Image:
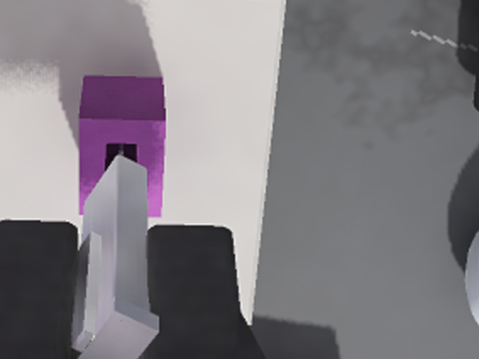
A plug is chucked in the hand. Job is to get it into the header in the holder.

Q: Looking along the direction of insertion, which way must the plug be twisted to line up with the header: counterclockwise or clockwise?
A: counterclockwise

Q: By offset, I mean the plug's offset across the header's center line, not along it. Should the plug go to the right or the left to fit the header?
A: It should go to the right.

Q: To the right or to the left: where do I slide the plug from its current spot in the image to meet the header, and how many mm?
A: To the right, 0.7 mm

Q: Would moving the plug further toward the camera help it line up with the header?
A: No

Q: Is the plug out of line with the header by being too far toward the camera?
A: Yes

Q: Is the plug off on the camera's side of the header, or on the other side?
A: the camera's side

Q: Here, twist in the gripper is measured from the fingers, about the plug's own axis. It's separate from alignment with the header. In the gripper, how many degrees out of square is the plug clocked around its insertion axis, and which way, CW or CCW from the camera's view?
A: 29° CW
